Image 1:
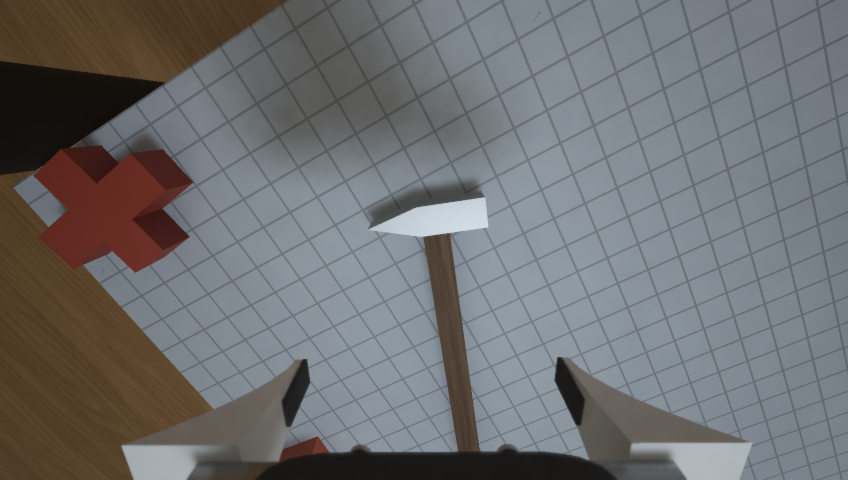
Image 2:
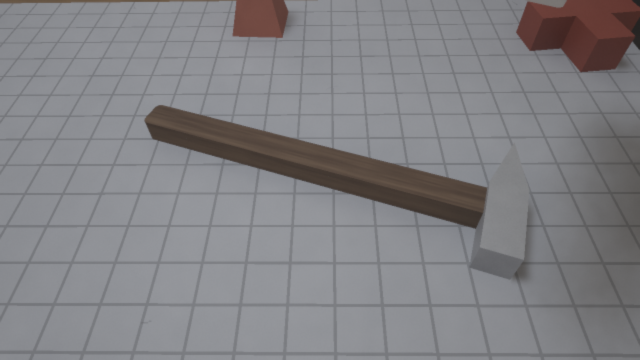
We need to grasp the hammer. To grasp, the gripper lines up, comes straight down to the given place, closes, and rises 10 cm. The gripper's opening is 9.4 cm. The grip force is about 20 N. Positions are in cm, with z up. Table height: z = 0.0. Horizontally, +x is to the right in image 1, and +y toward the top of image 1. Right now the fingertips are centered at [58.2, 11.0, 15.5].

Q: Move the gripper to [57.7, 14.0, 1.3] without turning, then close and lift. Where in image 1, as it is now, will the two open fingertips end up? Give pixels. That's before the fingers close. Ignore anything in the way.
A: [358, 206] and [488, 205]

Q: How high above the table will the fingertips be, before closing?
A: 1.3 cm

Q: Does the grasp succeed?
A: No

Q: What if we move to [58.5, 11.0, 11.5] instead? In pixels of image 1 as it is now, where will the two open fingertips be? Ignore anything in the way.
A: [341, 316] and [535, 314]

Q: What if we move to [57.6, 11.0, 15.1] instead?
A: [298, 363] and [537, 361]

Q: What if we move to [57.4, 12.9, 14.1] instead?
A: [295, 307] and [529, 305]

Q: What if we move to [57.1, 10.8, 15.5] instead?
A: [280, 373] and [525, 371]
